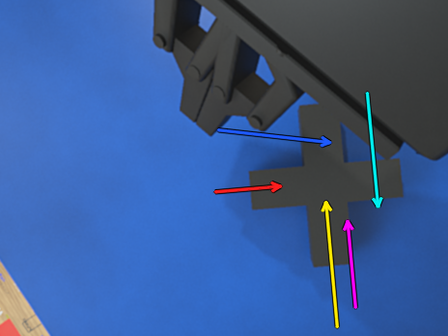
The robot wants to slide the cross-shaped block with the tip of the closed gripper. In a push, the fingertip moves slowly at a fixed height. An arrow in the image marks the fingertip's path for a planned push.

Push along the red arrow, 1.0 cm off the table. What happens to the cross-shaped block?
It slides along with almost no turn.
